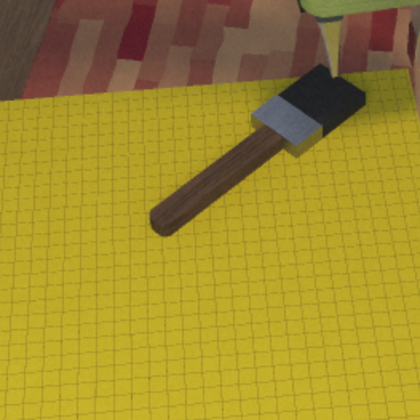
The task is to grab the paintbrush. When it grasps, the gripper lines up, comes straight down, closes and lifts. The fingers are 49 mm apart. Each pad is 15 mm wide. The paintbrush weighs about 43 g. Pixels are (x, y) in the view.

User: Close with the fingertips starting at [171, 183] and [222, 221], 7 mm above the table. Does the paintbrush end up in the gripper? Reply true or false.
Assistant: true
